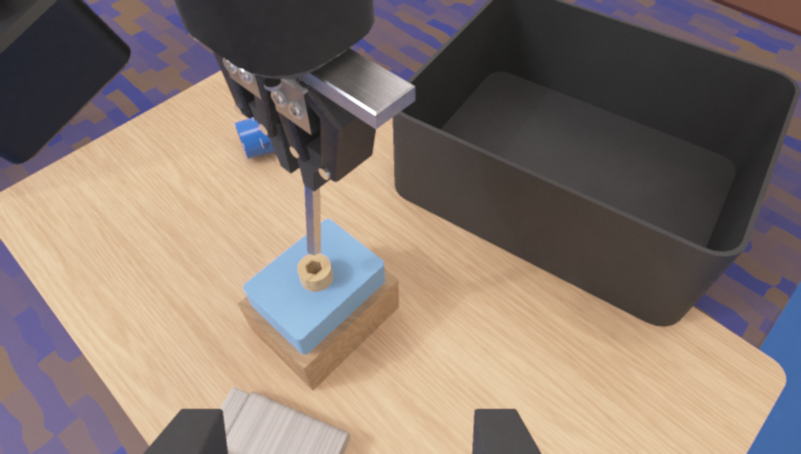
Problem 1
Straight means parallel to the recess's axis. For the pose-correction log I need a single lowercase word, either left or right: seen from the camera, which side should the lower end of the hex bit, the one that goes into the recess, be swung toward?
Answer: right
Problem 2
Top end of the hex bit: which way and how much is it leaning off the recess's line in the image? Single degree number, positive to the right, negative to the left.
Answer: 8°
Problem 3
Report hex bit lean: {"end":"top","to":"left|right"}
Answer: {"end":"top","to":"right"}
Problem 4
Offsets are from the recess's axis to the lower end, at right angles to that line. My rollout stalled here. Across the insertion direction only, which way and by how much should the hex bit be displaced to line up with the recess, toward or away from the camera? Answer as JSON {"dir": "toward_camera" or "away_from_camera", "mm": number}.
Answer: {"dir": "toward_camera", "mm": 1}
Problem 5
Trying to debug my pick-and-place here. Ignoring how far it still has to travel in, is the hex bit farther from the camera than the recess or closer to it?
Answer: Farther
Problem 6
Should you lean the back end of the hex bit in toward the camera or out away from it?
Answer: toward
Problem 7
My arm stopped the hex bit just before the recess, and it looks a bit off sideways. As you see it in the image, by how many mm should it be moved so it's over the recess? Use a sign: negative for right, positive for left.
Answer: +2 mm
